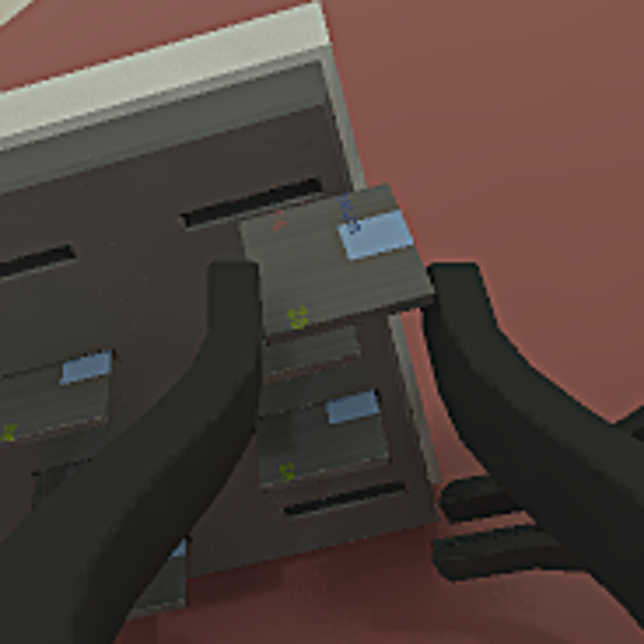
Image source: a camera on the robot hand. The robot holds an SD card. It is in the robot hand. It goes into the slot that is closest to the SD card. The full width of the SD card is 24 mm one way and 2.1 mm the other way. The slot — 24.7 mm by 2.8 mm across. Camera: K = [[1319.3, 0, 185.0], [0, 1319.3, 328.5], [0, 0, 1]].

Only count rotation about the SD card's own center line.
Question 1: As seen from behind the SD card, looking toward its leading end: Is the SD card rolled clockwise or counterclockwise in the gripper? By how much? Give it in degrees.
counterclockwise, 14 degrees
